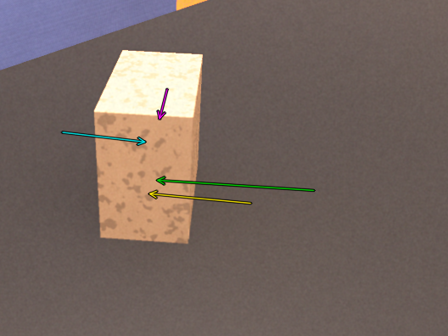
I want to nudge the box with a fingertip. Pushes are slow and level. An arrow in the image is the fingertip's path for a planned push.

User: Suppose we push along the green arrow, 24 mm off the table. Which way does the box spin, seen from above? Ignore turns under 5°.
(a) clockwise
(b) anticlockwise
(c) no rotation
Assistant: a
